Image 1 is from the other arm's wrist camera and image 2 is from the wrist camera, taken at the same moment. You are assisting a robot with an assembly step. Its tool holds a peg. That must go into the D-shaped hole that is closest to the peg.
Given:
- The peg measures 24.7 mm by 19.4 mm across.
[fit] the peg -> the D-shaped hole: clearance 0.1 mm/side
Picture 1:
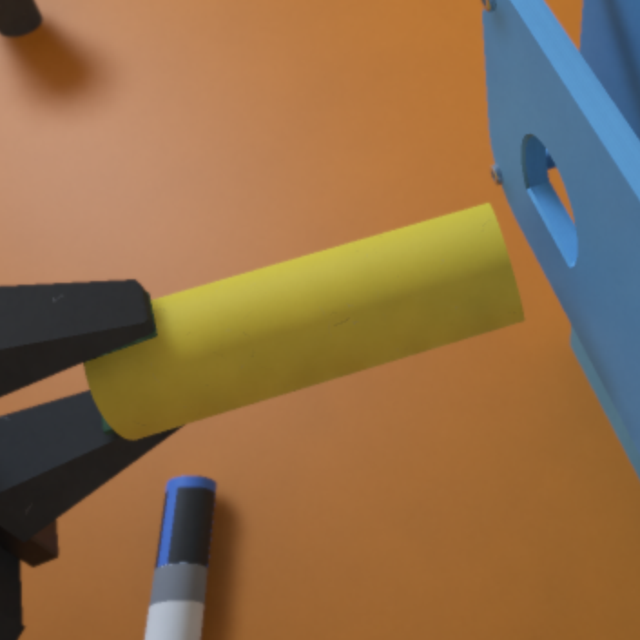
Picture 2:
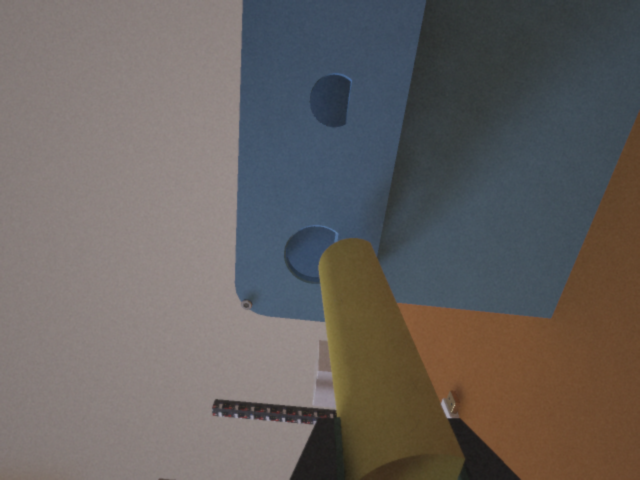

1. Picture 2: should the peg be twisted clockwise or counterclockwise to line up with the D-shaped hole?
clockwise

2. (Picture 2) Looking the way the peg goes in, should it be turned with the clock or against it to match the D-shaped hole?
With it

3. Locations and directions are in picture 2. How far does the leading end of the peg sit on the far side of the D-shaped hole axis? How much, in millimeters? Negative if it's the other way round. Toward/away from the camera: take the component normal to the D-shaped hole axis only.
2

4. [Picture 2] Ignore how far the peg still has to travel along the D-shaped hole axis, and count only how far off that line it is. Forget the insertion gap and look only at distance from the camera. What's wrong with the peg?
Too far from the camera.

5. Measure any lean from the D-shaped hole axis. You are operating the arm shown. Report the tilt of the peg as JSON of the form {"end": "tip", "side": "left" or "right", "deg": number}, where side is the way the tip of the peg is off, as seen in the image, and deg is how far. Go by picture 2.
{"end": "tip", "side": "left", "deg": 4}

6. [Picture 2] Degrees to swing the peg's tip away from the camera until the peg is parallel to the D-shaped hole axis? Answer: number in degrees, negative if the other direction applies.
7
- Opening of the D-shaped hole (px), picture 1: (547,201)
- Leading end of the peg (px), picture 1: (506,262)
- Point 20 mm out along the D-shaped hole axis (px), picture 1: (448,235)
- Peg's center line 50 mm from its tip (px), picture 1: (259,335)
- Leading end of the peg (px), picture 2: (350,266)
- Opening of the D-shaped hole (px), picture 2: (316,255)
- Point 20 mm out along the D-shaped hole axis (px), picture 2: (315,278)
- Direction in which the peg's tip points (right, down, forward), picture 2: [-0.07, -0.46, 0.88]
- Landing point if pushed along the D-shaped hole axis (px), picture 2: (348,256)
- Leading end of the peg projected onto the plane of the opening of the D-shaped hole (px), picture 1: (548,247)

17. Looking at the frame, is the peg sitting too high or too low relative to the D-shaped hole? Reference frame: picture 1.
Too low

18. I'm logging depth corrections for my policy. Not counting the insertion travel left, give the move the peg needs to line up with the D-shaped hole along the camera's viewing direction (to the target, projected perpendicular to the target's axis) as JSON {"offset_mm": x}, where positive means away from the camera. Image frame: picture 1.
{"offset_mm": -10}
